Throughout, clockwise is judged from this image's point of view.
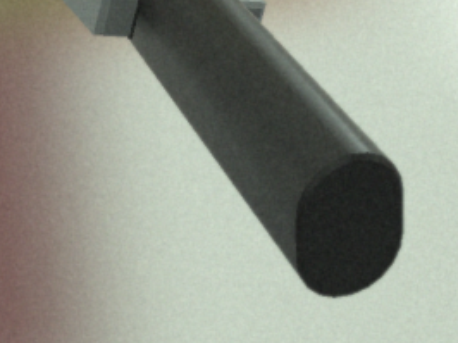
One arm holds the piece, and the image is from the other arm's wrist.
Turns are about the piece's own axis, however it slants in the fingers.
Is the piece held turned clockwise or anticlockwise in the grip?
anticlockwise
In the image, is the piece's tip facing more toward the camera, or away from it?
toward
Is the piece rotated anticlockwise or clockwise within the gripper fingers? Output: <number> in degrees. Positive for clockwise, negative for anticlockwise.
-18
